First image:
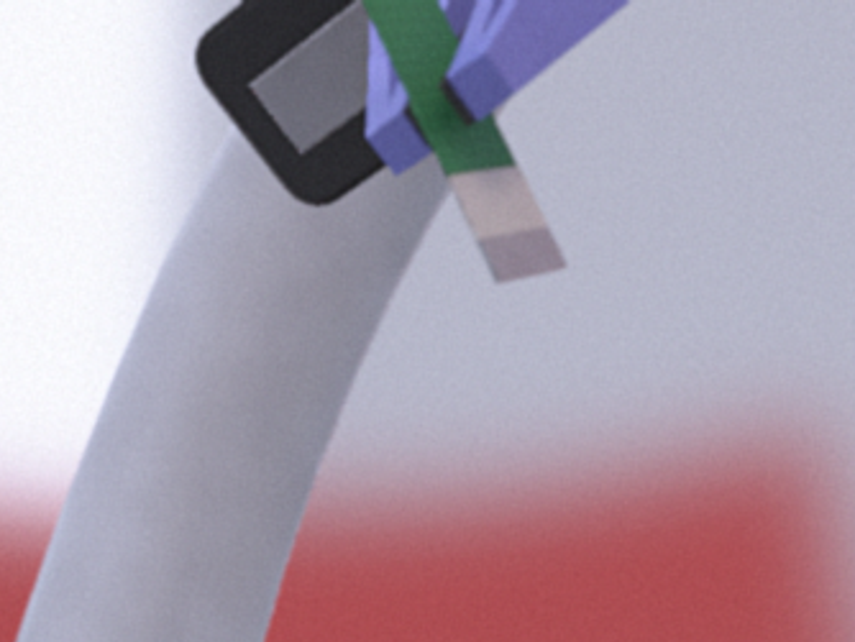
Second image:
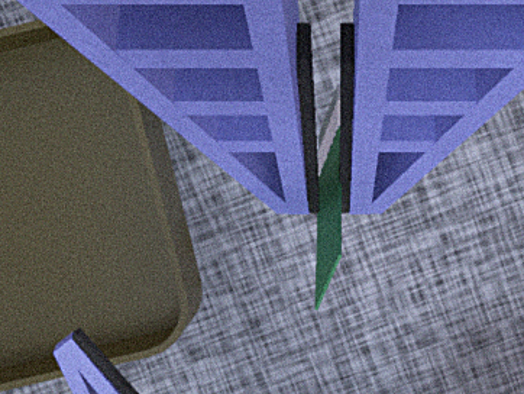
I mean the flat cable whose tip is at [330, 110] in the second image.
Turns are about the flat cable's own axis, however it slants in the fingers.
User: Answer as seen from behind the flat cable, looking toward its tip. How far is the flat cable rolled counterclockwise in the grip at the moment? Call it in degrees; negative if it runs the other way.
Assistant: -17.5

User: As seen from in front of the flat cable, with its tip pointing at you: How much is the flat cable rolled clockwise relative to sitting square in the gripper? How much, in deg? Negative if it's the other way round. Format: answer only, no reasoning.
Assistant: -17.5

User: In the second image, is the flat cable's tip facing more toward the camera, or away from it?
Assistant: Away
